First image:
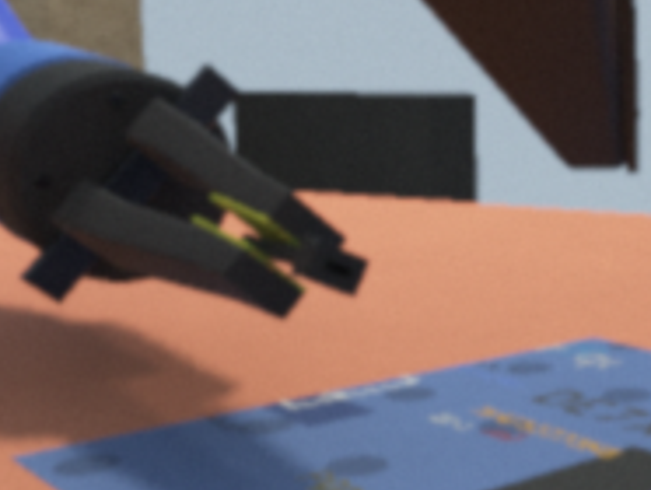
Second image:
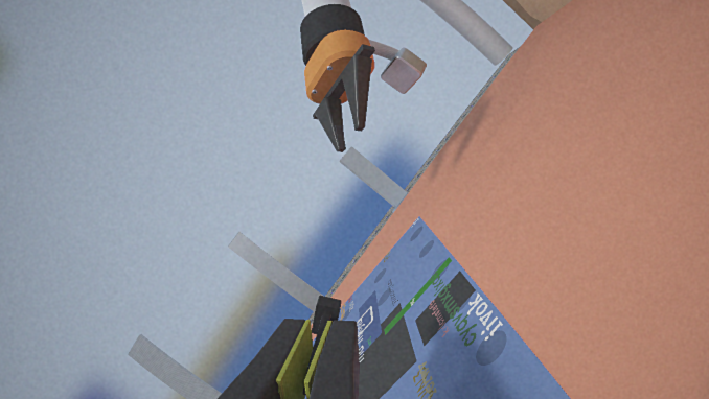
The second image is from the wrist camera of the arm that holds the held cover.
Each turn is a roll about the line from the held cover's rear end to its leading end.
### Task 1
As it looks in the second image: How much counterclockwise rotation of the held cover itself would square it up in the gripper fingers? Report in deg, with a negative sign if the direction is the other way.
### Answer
15
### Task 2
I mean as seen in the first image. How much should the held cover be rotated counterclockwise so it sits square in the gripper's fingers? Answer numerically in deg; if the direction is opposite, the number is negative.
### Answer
-15
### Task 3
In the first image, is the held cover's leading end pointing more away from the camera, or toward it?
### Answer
Toward
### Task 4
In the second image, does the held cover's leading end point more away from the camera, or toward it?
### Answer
Away
